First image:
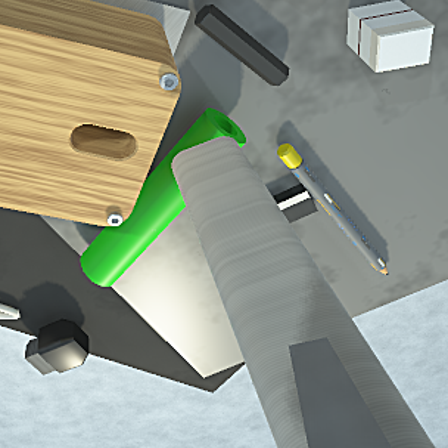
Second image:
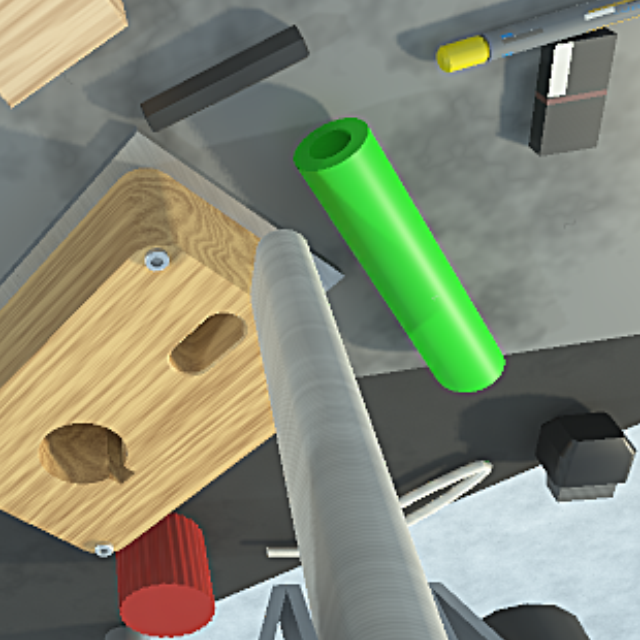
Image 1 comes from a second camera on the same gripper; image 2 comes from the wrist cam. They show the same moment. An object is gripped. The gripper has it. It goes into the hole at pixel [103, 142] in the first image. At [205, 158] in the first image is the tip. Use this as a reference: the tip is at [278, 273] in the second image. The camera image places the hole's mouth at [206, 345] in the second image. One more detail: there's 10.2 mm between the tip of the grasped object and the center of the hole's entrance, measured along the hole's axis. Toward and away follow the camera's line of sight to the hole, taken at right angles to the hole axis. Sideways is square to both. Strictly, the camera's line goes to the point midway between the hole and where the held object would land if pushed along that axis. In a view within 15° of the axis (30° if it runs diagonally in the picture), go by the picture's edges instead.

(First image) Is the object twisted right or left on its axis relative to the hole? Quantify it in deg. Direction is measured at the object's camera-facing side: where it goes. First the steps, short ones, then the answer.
Across its tip, its midline runs from [172, 170] to [238, 145]
Matched to the hole, that would run from [172, 151] to [237, 164]
So it's rolled about 37° left
Final answer: 37 degrees left
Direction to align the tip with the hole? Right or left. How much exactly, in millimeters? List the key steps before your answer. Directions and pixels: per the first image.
Tip at [205, 158], hole at [103, 142]
Gap along the axis ≈ 10.2 mm
Pushed straight in, it lands at [199, 140]
Its miss has a component of 94.7 px right
Scale that way ≈ 2.86 px/mm
Offset = 94.7 / 2.86 = 33.1 mm
Final answer: 33.1 mm left
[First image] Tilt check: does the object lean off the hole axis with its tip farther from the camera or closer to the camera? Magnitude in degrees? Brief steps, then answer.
If it were straight, the object would be seen about 39° from end-on
It's seen about 33° from end-on
Its tail end leans 39 - 33 = 6° closer to the camera, so its tip points farther from the camera
Final answer: 6 degrees farther
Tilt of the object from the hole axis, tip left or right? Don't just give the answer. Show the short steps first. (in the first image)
Tip at [205, 158]
50 mm back along its center line: [256, 258]
If it were straight, that would be at [244, 278]
The difference has a component of 13.9 px right
At about 4.03 px/mm, that's 13.9 / 4.03 = 3.4 mm
Its tail end leans asin(3.4 / 50) = 4° that way, so its tip points left
Final answer: Left
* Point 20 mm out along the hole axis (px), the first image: [105, 179]
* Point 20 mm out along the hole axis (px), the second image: [219, 400]
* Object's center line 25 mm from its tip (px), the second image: [295, 337]
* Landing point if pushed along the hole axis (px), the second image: [268, 248]
